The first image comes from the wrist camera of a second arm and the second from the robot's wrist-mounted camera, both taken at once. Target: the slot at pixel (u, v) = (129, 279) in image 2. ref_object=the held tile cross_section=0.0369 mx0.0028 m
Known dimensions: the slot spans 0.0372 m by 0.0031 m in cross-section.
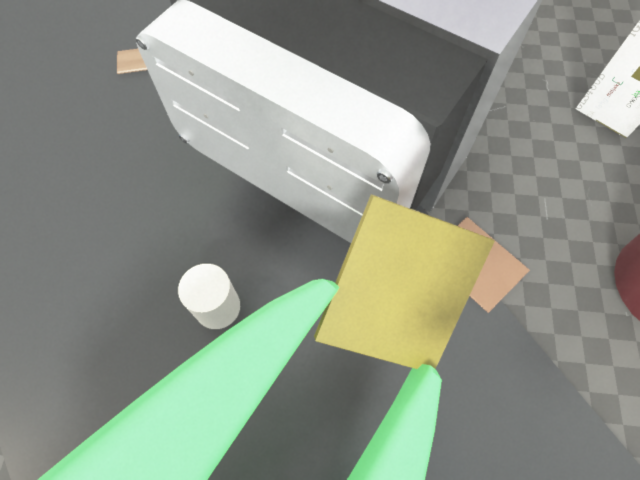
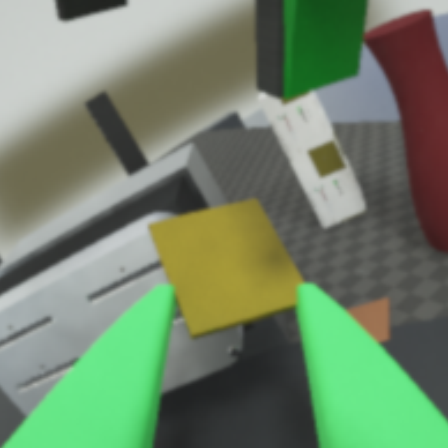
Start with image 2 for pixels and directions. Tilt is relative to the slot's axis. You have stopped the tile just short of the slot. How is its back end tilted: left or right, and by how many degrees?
Right, 29°
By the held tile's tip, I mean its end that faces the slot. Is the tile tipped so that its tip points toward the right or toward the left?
Its tip points toward the left.
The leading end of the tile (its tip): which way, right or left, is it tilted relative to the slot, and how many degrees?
Left, 29°
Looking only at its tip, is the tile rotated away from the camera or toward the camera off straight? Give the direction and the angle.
Toward the camera, 20°
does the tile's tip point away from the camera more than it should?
no
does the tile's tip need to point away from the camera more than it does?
yes
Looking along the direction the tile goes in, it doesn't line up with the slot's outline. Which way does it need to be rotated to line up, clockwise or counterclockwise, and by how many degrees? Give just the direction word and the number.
counterclockwise 28
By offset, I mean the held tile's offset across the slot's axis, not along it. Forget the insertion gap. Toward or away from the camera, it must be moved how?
Away from the camera
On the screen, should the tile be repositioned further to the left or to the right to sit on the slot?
It should be repositioned further to the left.
